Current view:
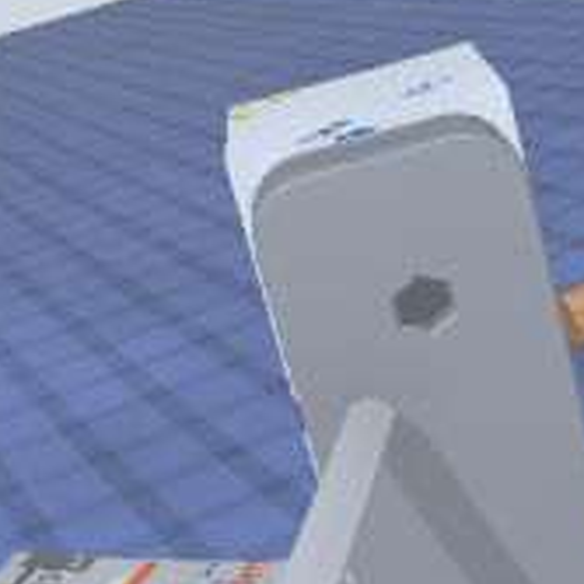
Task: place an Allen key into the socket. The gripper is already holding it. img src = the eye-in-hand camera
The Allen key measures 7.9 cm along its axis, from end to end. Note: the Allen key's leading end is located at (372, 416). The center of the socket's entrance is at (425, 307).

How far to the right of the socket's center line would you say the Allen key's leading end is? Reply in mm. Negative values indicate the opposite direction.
-7.7
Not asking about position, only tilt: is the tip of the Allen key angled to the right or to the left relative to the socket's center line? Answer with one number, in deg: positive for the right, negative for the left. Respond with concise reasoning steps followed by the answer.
Tip at (372, 416)
20 mm back along its center line: (334, 521)
If it were straight, that would be at (391, 511)
The difference has a component of 57.6 px to the left
At about 11.6 px/mm, that's 57.6 / 11.6 = 5.0 mm
Its tail end leans asin(5.0 / 20) = 14° that way, so its tip points to the right
So: +14
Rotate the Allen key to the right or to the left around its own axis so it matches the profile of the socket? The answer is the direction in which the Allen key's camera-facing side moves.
Left
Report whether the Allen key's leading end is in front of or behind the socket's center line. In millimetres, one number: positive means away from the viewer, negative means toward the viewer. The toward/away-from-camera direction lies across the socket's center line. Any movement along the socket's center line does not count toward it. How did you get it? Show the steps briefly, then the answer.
Tip at (372, 416), socket at (425, 307)
Gap along the axis ≈ 1.9 mm
Pushed straight in, it lands at (371, 408)
Its miss has a component of 84.4 px away from the viewer
Scale that way ≈ 8.76 px/mm
Offset = 84.4 / 8.76 = 9.6 mm
So: +9.6
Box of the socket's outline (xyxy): [397, 281, 453, 332]
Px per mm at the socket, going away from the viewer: 9.0
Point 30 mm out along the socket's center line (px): (469, 438)
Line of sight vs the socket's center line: 23°
